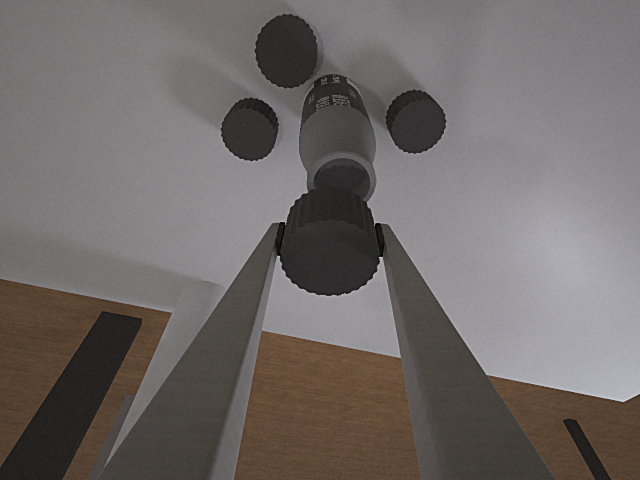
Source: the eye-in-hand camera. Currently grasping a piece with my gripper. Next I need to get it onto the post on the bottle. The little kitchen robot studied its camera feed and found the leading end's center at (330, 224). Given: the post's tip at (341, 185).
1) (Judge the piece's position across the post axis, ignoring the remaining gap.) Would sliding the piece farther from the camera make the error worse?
Yes
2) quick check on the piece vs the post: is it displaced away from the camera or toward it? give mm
away from the camera, 13 mm
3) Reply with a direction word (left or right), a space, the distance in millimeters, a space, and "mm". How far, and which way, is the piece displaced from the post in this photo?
left 7 mm
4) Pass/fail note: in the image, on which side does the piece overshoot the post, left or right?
Left
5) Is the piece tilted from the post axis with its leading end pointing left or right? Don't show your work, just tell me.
right
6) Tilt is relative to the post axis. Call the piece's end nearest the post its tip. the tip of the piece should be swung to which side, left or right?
left
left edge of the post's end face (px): (308, 187)
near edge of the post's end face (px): (339, 153)
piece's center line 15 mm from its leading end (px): (329, 242)
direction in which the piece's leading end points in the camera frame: [0.02, -0.60, 0.80]
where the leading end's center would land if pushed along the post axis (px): (329, 206)
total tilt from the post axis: 2.7 degrees
